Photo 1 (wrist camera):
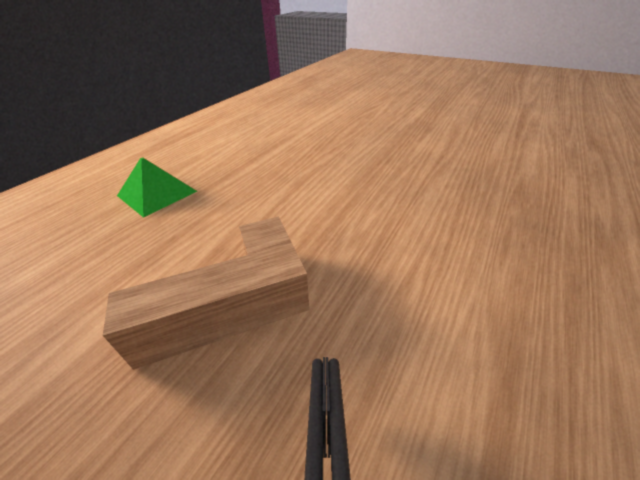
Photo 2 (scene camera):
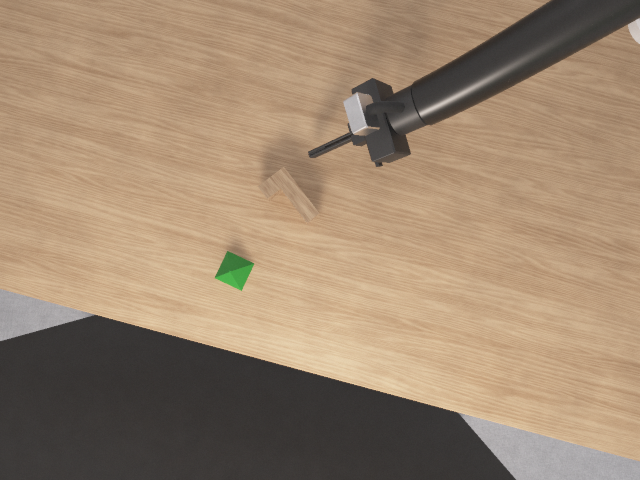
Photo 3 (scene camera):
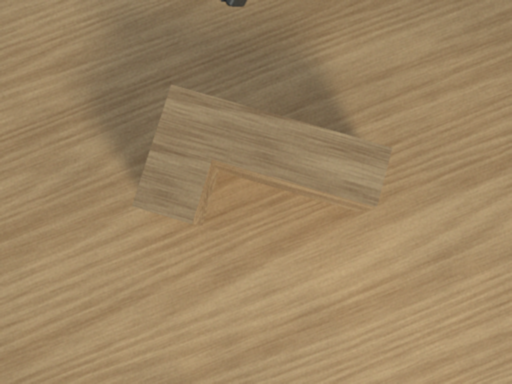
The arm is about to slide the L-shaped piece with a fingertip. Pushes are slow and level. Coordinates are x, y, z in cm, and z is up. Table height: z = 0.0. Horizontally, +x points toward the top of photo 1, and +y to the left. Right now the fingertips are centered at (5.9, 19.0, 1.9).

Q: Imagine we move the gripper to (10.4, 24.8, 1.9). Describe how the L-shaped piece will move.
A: It slides, and turns clockwise by about 20° (seen from above).
